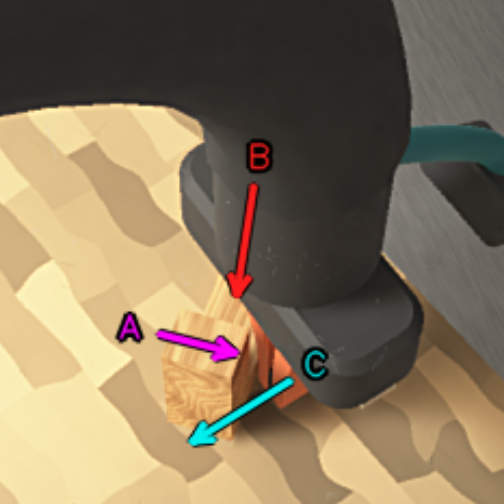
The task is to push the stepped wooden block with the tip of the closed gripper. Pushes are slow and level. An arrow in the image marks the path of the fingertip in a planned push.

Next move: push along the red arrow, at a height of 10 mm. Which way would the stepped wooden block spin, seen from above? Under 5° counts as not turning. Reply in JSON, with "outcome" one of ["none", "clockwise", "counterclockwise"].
{"outcome": "none"}
